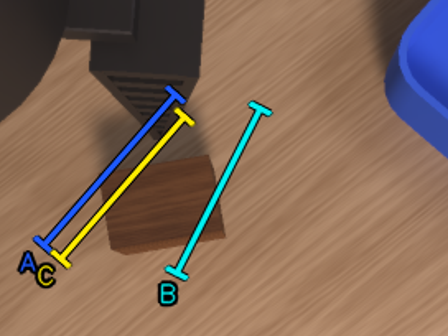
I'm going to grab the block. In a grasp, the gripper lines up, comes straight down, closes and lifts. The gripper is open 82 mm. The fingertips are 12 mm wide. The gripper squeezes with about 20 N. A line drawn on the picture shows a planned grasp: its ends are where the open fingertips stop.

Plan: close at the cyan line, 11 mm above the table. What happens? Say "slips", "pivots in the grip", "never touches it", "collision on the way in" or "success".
slips
